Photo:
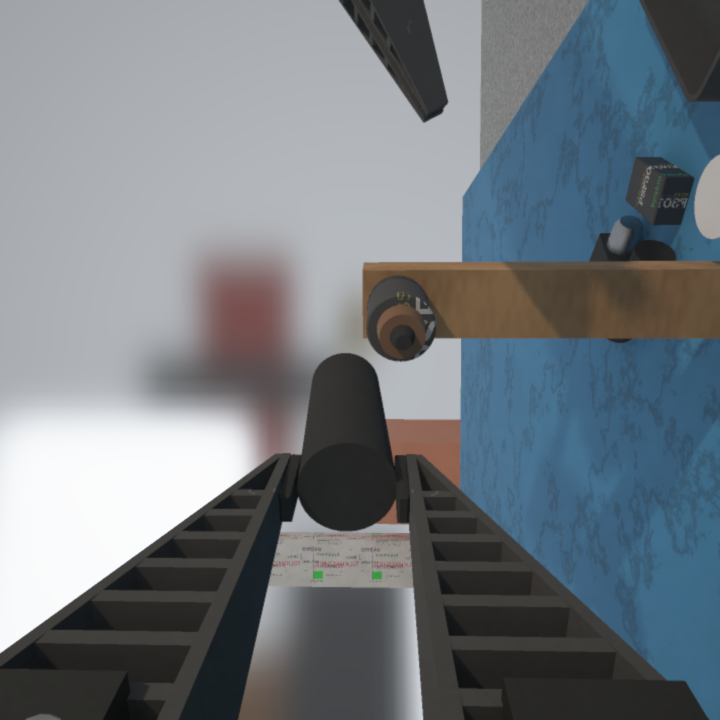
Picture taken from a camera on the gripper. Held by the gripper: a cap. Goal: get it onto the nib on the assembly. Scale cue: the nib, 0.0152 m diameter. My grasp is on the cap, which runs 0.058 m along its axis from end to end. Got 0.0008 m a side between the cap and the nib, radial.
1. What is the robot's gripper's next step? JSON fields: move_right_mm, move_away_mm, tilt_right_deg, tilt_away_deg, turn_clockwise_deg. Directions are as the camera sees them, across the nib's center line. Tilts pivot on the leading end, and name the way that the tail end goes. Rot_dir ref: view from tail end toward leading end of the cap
{"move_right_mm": 16.4, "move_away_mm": -11.8, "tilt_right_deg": -3, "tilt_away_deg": 0, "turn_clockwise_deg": 0}

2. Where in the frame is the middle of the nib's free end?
(403, 343)

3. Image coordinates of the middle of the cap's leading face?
(345, 384)

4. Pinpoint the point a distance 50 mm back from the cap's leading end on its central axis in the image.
(347, 468)

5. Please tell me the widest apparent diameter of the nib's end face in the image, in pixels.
16 px

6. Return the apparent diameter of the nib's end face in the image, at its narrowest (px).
15 px

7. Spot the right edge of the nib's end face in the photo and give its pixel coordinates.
(411, 343)

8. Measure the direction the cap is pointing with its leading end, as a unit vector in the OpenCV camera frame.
[-0.03, -0.30, 0.95]

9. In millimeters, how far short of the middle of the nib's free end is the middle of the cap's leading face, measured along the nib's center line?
3 mm

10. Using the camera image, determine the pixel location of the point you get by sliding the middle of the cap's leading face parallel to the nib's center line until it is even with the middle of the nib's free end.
(345, 380)

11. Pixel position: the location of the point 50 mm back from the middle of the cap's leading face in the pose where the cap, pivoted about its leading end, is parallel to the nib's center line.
(332, 468)
